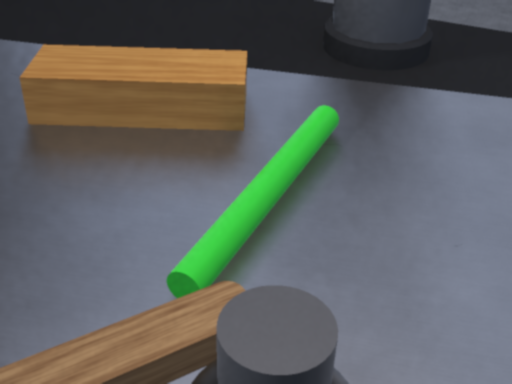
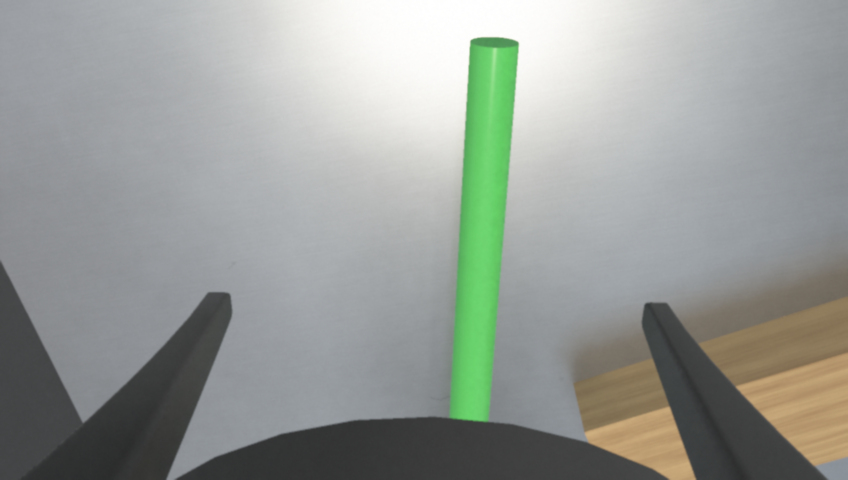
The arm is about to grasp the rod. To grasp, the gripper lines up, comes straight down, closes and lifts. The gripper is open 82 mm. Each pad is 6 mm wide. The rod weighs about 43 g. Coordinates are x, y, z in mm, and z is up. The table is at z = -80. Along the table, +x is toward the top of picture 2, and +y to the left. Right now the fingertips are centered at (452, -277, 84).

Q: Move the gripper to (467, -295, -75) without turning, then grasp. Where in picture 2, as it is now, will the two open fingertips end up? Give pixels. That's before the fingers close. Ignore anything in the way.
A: (377, 42) and (600, 46)

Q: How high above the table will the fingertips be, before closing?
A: 5 mm

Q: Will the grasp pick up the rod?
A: Yes.

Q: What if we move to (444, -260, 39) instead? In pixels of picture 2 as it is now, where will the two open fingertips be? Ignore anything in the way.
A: (211, 237) and (532, 244)
